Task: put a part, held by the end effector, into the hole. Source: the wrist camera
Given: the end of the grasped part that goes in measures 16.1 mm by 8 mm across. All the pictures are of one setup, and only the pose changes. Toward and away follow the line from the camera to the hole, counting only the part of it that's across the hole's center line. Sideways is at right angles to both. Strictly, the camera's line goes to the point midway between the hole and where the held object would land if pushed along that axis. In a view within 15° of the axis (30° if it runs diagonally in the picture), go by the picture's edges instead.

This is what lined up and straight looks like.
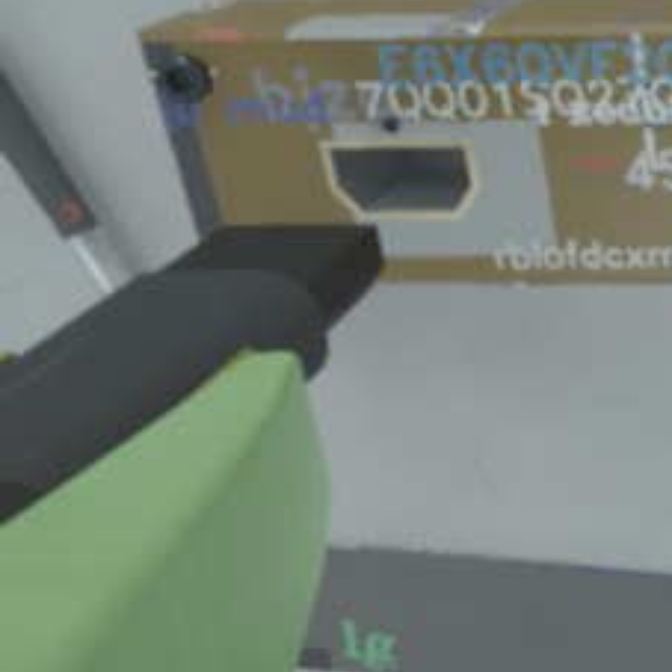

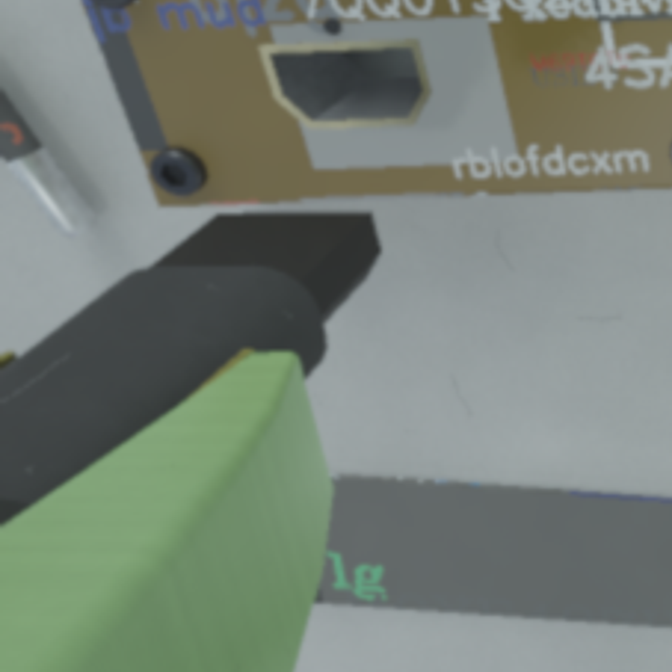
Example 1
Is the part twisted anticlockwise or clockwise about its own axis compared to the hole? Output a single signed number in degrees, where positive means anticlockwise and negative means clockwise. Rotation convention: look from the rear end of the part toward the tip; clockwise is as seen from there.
-2

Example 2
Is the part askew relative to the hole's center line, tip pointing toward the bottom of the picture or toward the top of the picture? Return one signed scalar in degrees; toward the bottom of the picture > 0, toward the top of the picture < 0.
0

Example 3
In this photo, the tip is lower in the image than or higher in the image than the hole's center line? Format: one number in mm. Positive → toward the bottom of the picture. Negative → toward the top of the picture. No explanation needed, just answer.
9.8
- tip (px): (306,244)

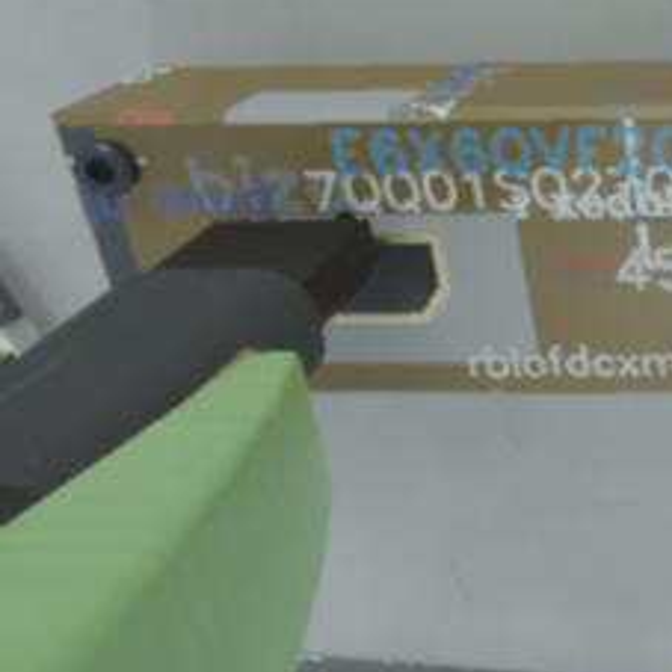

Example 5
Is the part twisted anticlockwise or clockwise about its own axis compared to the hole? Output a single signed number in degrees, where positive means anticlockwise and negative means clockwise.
0

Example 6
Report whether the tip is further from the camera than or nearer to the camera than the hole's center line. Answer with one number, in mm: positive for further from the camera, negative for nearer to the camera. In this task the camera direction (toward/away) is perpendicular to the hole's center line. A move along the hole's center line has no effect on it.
1.5

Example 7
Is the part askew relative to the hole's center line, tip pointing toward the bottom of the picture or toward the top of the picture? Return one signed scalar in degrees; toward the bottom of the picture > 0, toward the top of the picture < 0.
-1

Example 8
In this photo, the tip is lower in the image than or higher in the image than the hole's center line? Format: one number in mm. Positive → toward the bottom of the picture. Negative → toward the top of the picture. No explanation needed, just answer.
-6.0
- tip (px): (302,252)

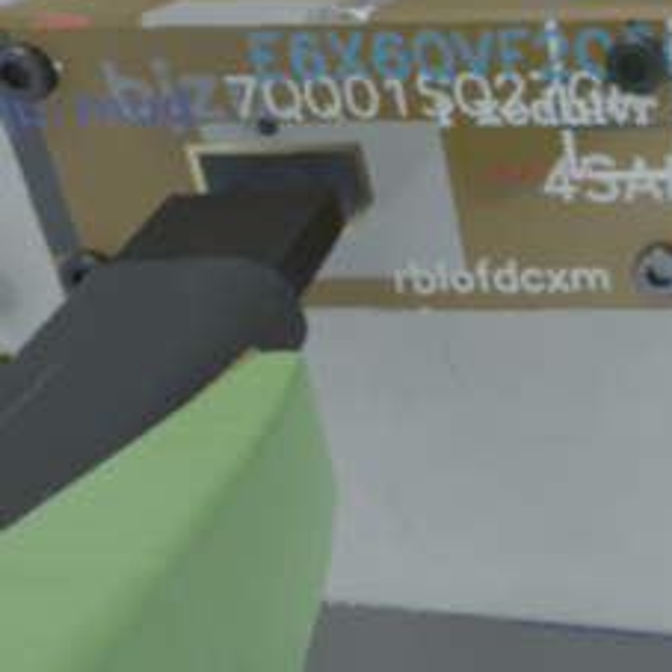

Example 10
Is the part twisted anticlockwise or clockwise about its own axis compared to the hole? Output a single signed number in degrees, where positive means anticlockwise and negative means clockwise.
0

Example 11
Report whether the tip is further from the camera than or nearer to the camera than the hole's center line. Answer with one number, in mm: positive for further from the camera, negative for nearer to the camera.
1.2

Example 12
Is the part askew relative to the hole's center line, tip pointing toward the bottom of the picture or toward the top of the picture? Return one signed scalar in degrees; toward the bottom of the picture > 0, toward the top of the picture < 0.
-11

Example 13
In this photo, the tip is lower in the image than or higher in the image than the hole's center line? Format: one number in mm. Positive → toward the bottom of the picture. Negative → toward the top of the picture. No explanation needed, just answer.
1.4
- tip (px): (265,221)

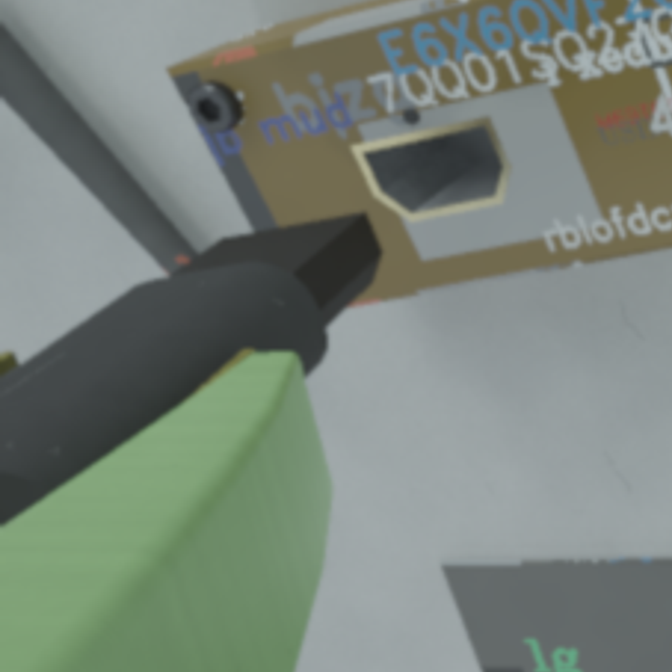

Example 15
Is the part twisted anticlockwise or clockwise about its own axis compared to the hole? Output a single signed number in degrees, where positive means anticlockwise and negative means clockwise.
-4

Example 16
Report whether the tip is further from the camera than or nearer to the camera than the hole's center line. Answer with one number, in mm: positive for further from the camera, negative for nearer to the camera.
6.5
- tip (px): (310,257)

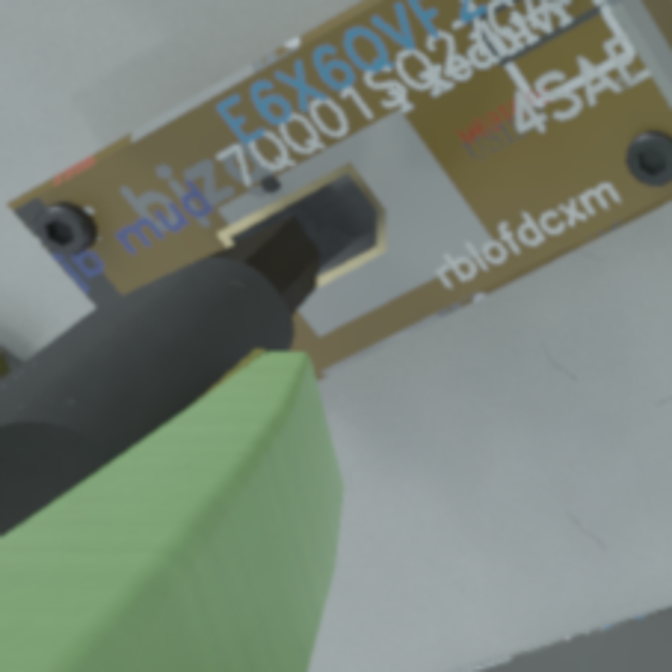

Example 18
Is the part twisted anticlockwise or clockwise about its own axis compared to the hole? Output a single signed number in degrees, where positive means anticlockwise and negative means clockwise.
-4

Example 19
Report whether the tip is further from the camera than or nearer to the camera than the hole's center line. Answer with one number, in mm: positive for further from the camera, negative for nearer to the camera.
3.5
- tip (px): (247,278)
